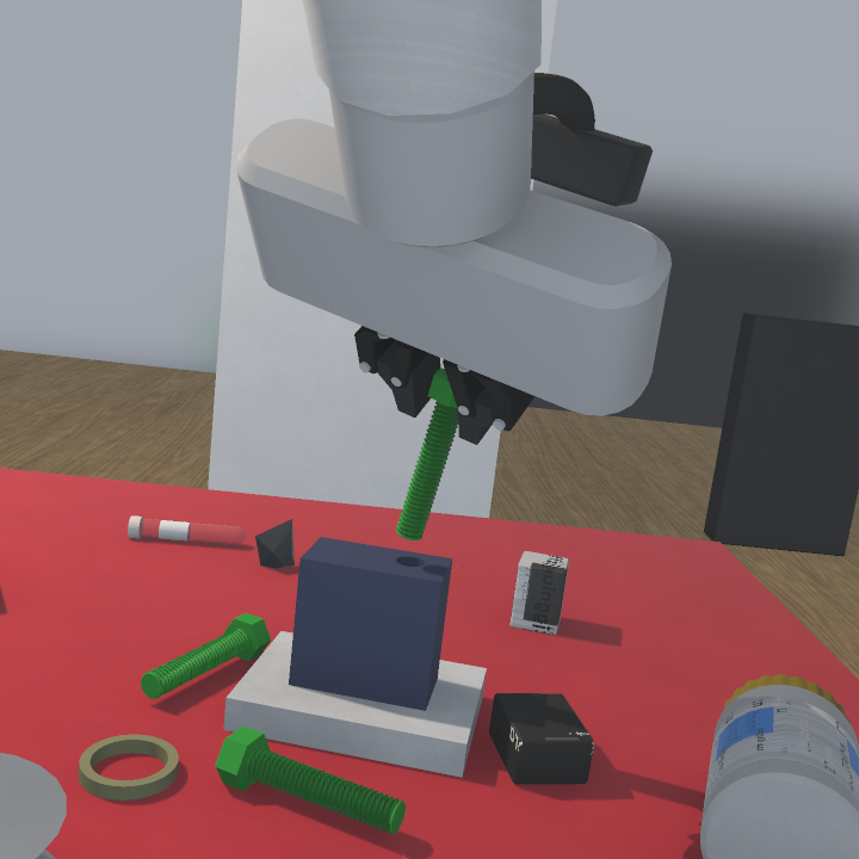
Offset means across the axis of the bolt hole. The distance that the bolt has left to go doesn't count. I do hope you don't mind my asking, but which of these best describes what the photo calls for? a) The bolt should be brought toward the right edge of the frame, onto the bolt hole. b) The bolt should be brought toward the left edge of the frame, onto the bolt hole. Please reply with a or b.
a
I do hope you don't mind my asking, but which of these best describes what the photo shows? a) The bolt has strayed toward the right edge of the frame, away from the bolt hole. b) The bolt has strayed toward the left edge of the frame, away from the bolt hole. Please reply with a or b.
b
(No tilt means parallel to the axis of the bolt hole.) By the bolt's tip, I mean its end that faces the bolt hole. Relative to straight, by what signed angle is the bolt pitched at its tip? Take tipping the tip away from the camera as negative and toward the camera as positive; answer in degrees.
-4.5°
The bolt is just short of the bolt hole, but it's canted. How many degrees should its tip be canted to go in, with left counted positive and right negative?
-10.3°
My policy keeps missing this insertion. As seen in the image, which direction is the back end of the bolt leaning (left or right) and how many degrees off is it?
Right, 10.3 degrees
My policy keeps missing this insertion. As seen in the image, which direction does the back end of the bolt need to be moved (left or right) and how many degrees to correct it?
Left, 10.3 degrees
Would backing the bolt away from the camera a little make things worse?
No
